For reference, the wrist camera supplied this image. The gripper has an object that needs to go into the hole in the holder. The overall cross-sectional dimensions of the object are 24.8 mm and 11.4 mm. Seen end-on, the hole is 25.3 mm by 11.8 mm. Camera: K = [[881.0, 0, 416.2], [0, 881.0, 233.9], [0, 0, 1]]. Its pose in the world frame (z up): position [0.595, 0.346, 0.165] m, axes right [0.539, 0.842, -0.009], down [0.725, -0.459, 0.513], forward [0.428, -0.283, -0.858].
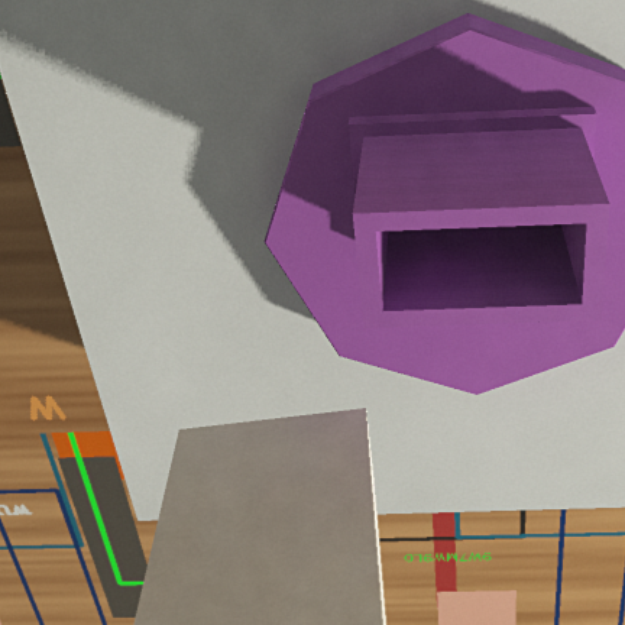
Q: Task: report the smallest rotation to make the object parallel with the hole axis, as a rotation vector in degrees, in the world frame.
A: [9, 2, 0]
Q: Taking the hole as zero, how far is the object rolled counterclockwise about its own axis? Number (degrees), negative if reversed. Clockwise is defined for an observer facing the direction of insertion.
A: +1
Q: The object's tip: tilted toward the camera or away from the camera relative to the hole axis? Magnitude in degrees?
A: Away, 7°
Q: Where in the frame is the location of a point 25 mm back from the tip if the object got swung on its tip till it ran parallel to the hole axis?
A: [246, 615]
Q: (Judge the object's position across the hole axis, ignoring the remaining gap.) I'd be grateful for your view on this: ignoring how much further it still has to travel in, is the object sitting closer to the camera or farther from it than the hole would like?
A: farther
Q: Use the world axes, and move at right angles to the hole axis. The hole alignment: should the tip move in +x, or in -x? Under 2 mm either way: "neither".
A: -x
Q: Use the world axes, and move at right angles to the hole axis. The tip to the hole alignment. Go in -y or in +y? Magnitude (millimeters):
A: +y, 37.2 mm
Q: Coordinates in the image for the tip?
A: [278, 452]
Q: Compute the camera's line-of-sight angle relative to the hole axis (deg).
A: 33°
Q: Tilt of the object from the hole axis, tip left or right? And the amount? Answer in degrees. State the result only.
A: Left, 6°
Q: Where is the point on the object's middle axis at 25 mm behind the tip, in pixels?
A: [269, 598]
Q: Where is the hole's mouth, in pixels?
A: [481, 268]
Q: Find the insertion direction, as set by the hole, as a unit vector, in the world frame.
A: [0.00, 0.00, -1.00]
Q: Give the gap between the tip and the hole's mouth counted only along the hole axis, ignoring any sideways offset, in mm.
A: 3.9 mm
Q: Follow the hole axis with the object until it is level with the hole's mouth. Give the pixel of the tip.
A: [282, 432]
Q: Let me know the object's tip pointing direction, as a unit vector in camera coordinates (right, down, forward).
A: [-0.10, -0.42, 0.90]
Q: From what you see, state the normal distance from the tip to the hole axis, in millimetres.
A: 38.2 mm
